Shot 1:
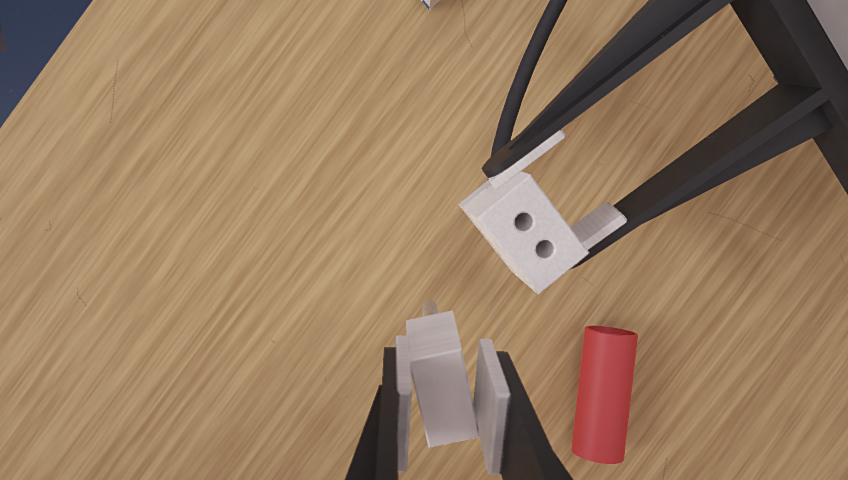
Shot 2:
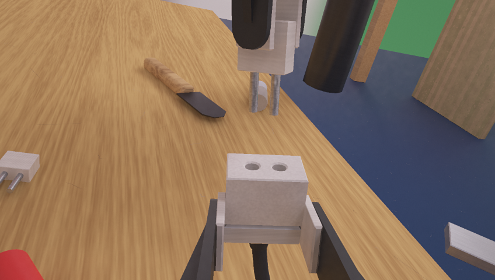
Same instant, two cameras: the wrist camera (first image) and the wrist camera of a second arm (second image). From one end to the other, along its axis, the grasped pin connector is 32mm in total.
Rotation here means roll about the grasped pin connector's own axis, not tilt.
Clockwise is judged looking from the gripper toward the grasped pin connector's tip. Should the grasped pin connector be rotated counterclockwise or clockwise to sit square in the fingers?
clockwise
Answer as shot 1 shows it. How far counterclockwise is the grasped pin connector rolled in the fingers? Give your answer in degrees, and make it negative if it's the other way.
15
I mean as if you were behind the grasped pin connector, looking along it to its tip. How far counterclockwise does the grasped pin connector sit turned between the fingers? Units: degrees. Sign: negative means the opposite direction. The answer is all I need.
15
